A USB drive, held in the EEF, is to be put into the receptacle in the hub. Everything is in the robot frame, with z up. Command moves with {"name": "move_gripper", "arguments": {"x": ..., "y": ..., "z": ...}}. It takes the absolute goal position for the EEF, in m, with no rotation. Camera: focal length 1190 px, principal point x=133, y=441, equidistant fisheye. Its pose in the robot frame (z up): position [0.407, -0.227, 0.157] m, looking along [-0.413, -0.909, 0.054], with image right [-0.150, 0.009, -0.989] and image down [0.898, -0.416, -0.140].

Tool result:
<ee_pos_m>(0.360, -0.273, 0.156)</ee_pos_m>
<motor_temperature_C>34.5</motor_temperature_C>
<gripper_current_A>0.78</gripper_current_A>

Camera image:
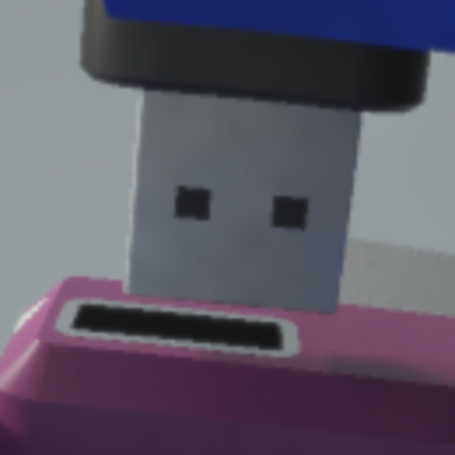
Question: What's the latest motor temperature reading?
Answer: 34.5 C
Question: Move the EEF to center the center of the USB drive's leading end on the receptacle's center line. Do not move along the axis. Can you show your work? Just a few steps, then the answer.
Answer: Now at (0.360, -0.273, 0.156)
Move by (-0.001, -0.001, 0.003)
x: 0.360 - 0.001 = 0.359
y: -0.273 - 0.001 = -0.274
z: 0.156 + 0.003 = 0.159
Answer: {"name": "move_gripper", "arguments": {"x": 0.359, "y": -0.274, "z": 0.159}}
